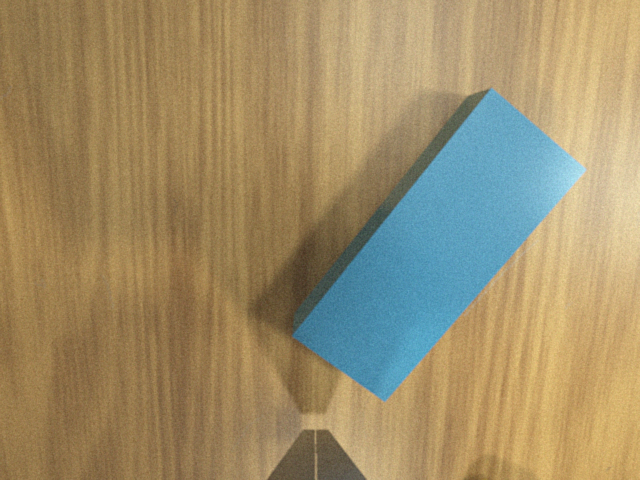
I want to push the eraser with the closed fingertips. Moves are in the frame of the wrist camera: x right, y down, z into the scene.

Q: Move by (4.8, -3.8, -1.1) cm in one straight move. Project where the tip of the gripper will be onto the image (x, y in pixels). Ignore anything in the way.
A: (554, 279)

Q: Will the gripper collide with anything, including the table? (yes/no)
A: yes

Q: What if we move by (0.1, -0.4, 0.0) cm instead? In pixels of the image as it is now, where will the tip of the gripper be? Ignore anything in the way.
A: (318, 428)
